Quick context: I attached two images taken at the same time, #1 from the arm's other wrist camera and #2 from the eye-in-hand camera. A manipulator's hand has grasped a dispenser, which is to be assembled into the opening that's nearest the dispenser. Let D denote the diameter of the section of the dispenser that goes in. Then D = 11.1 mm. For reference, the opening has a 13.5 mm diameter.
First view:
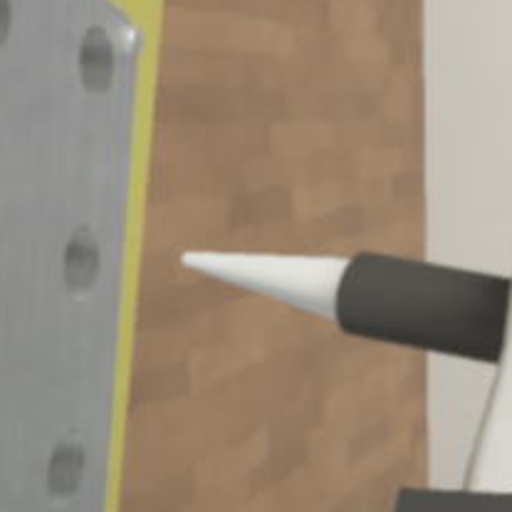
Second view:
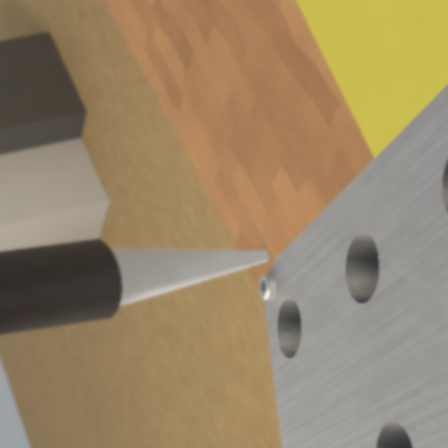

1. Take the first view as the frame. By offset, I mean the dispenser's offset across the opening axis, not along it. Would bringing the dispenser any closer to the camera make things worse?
No

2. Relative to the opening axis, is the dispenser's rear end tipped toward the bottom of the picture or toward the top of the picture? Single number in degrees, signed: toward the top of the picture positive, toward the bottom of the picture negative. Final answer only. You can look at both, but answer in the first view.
-7

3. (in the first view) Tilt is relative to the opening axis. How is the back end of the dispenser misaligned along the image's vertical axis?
Tilted down

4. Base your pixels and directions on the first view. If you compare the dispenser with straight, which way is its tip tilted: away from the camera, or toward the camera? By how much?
Away from the camera, 14 degrees

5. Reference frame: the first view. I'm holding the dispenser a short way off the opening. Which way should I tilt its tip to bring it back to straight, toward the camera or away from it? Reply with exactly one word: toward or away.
toward
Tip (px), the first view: (186, 259)
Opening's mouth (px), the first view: (82, 263)
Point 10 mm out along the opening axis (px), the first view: (138, 266)
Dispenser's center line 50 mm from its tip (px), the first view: (445, 309)
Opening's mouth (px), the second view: (361, 268)
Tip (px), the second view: (265, 255)
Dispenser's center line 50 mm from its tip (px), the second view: (18, 290)
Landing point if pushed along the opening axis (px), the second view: (356, 260)
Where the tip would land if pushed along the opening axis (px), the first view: (88, 254)
